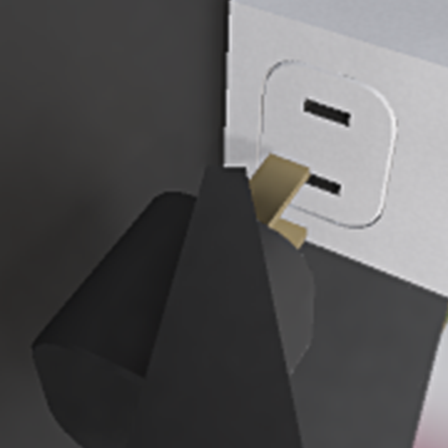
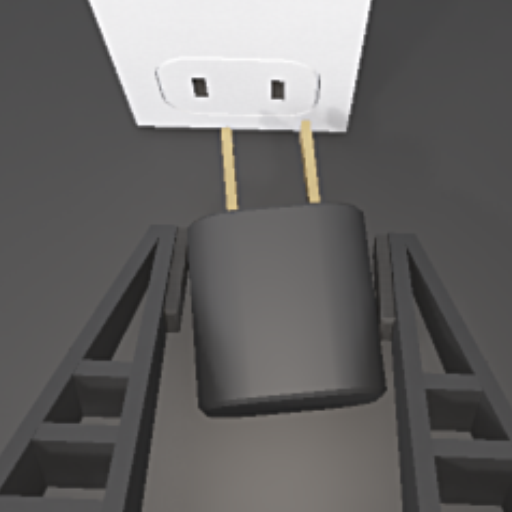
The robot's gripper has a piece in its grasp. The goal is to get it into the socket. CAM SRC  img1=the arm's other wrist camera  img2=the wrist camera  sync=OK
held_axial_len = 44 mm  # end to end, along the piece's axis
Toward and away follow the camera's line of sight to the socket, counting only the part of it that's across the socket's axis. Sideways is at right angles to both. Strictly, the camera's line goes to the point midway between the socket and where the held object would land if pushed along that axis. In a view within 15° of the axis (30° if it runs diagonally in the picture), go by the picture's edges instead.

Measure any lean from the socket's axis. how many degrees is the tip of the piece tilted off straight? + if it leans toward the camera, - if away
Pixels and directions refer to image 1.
+6.9°

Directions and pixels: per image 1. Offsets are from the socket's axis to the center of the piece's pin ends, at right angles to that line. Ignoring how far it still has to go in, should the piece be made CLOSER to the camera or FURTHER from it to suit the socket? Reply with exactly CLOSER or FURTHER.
CLOSER

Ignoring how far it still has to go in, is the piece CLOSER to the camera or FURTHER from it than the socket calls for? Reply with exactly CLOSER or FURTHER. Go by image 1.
FURTHER

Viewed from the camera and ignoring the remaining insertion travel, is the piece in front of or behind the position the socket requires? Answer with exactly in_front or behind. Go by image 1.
behind
